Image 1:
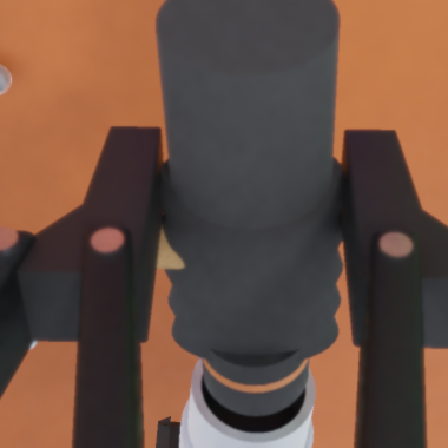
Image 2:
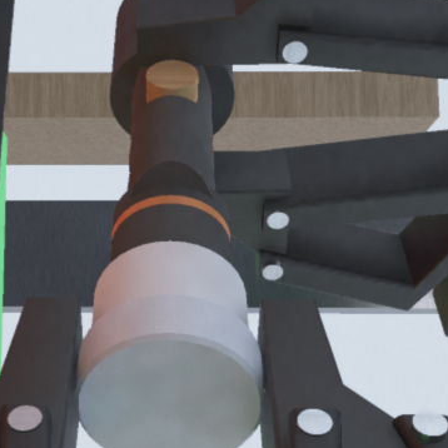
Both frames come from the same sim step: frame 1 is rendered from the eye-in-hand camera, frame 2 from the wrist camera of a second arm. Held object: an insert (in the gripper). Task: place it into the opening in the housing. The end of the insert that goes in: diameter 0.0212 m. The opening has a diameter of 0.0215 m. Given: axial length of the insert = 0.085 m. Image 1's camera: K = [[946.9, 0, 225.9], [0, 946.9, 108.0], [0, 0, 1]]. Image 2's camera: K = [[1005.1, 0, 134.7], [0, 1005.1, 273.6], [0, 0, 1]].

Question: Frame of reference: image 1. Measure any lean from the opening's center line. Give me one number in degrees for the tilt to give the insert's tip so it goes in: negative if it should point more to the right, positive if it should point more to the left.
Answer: +6°
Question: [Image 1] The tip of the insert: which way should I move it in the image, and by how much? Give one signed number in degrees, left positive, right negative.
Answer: 6°
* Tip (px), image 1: (255, 371)
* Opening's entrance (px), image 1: (253, 385)
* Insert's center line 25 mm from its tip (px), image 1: (253, 290)
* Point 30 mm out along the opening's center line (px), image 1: (267, 291)
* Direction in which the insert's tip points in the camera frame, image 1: [0.03, 0.77, 0.64]
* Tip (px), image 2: (170, 283)
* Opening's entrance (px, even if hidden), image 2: (170, 302)
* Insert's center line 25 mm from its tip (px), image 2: (171, 190)
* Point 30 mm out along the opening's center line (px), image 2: (170, 201)
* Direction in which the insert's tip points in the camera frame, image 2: [-0.03, 0.70, -0.72]
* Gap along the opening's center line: 5.1 mm
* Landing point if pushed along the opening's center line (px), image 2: (170, 302)
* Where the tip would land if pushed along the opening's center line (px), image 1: (253, 386)
